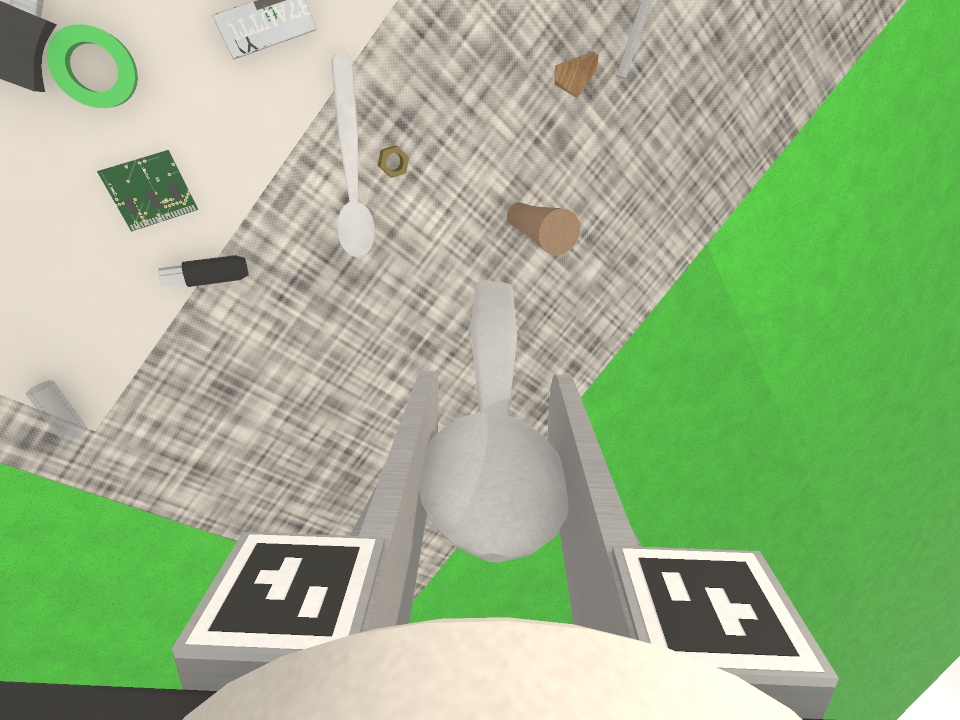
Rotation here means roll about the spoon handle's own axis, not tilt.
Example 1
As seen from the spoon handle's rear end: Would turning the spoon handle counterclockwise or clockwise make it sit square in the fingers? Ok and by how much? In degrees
counterclockwise, 5°

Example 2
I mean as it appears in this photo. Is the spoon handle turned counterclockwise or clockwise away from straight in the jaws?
clockwise

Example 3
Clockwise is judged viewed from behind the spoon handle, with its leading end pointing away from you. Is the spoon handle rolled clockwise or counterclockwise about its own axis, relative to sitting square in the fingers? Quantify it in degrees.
clockwise, 5°
